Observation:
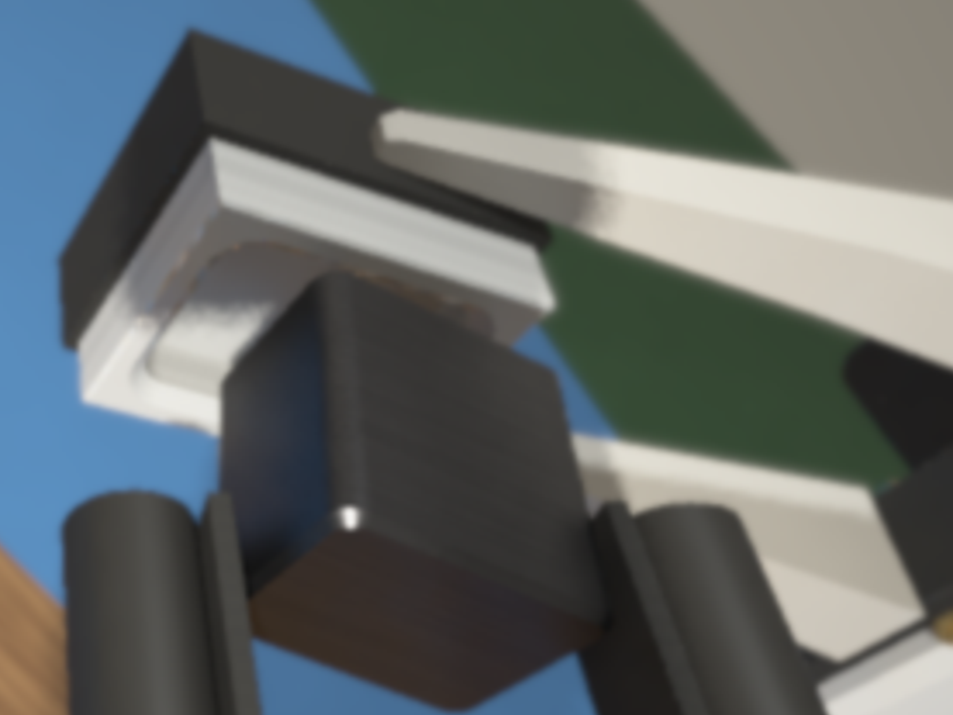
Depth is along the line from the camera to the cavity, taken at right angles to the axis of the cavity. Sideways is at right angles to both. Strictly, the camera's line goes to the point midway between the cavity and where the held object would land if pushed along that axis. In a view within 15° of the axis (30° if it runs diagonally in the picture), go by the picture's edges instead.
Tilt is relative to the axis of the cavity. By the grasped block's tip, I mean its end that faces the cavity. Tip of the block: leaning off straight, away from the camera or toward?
Away

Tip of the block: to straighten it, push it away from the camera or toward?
Toward

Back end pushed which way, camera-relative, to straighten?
Away from the camera.

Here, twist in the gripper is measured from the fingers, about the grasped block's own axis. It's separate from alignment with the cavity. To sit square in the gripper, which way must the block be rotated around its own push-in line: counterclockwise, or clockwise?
It must be rotated counterclockwise, by 22 degrees.

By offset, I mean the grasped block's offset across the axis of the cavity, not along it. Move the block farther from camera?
Yes

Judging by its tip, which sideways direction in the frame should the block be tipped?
Left

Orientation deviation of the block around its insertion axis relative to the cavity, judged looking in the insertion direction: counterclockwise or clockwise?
clockwise

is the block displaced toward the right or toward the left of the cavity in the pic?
toward the right
